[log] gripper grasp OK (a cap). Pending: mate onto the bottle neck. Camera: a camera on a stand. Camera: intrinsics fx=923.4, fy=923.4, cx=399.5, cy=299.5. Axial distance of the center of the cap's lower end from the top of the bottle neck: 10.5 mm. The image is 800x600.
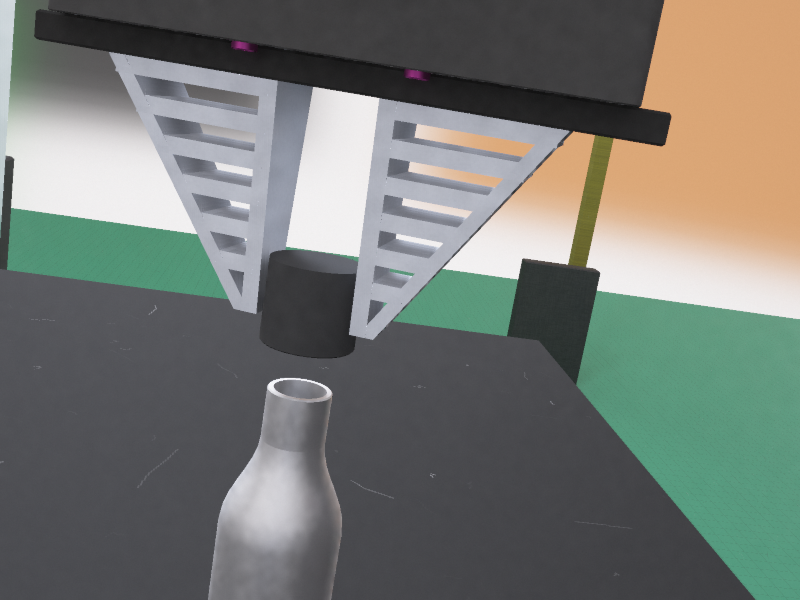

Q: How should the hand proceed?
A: It's lined up and straight, so push it straight on.
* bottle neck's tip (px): (300, 388)
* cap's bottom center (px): (306, 343)
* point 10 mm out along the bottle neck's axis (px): (306, 345)
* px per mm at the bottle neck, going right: 4.6
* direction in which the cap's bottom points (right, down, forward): [-0.16, 0.96, 0.23]
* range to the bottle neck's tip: 20.2 cm
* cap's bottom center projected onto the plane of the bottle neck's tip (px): (300, 389)
